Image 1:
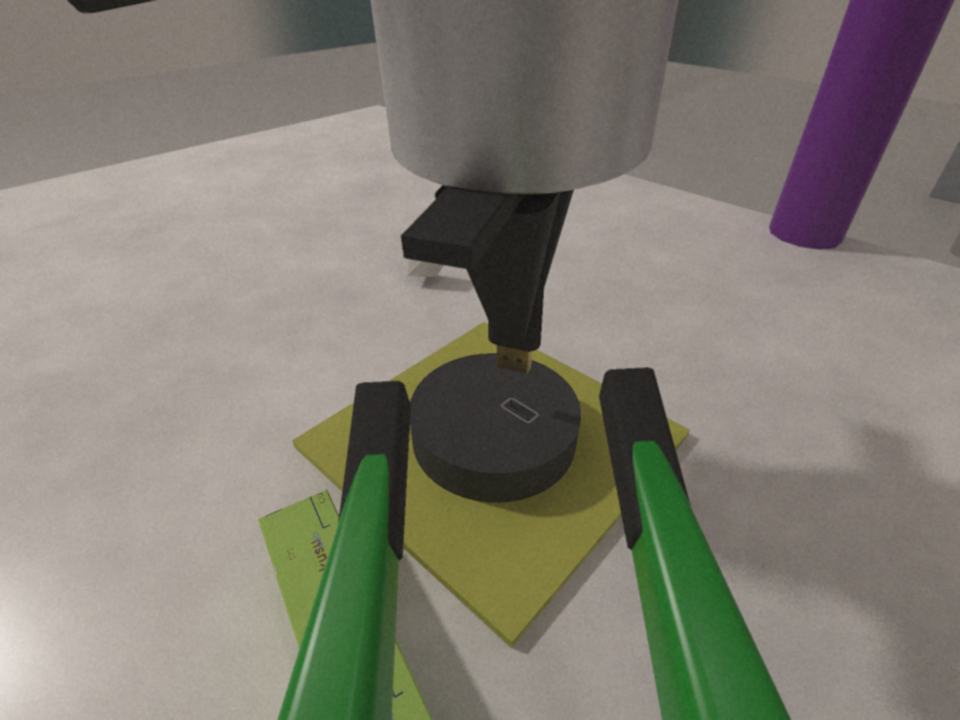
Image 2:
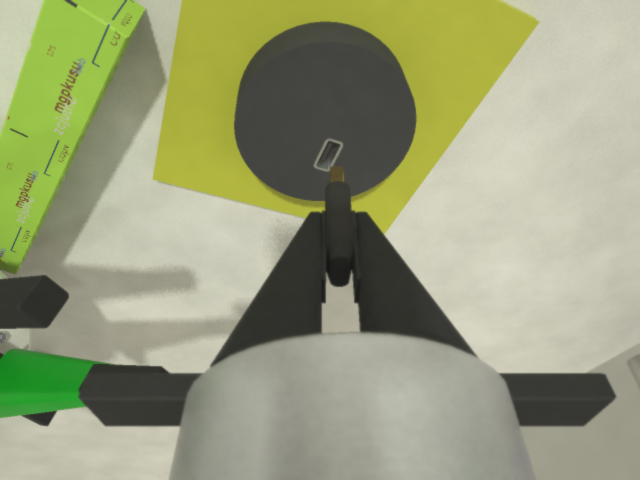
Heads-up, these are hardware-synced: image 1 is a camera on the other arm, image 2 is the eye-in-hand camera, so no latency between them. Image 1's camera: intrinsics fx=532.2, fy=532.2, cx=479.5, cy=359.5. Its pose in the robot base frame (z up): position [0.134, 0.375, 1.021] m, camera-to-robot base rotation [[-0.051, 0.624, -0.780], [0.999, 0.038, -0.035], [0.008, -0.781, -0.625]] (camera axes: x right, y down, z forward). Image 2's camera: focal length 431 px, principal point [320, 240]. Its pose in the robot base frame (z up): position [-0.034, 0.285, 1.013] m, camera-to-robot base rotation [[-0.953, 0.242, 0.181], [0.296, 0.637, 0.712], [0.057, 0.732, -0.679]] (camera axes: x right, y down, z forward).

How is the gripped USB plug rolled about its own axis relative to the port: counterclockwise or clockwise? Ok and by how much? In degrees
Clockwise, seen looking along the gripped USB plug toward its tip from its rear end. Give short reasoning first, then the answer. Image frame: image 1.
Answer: Across its tip, its midline runs from [498, 363] to [529, 370]
Matched to the port, that would run from [501, 360] to [526, 374]
So it's rolled about 22° counterclockwise
Answer: 22° counterclockwise
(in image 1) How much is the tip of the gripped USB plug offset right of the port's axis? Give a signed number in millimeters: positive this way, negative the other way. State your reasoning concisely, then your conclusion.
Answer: Tip at [513, 367], port at [519, 410]
Gap along the axis ≈ 19.4 mm
Pushed straight in, it lands at [511, 405]
Its miss has a component of 8.4 px left
Scale that way ≈ 2.58 px/mm
Offset = 8.4 / 2.58 = 3.3 mm
Answer: -3.3
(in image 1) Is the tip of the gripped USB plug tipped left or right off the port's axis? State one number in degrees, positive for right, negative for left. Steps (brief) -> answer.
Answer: Tip at [513, 367]
10 mm back along its center line: [514, 346]
If it were straight, that would be at [515, 345]
The difference has a component of 0.9 px left
At about 2.82 px/mm, that's 0.9 / 2.82 = 0.3 mm
Its rear end leans asin(0.3 / 10) = 2° that way, so its tip points right
Answer: +2
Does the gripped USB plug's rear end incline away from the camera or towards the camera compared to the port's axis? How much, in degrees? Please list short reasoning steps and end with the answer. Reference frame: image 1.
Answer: If it were straight, the gripped USB plug would be seen about 51° from end-on
It's seen about 48° from end-on
Its rear end leans 51 - 48 = 3° towards the camera, so its tip points away from the camera
Answer: 3° towards
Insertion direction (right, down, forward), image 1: [-0.01, 0.78, 0.62]
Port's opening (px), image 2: [328, 155]
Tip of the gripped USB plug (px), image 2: [336, 179]
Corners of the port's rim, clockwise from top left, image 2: [328, 140], [341, 144], [327, 169], [315, 166]
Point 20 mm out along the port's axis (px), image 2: [332, 189]
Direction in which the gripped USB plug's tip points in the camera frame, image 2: [0.00, -0.72, 0.69]
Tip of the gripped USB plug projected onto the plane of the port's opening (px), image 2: [331, 147]
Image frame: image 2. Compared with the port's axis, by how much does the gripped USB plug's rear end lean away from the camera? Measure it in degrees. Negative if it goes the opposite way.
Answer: -1
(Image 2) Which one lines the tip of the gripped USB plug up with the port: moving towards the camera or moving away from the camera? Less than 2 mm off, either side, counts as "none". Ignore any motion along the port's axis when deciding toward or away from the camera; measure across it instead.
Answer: Away
